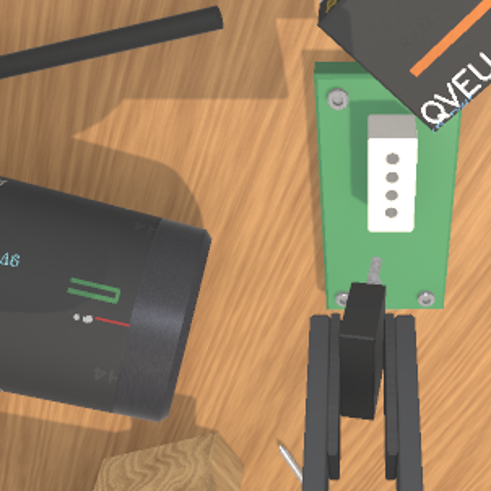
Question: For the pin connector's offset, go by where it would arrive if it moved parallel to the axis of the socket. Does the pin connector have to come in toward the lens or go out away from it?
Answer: out
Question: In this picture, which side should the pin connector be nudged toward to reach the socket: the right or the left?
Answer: It should be nudged toward the right.
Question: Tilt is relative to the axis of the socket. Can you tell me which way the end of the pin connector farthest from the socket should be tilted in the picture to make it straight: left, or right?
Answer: Right
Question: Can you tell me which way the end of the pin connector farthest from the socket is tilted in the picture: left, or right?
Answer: Left
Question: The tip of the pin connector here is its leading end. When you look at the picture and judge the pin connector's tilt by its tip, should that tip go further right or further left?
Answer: The tip should go further left.
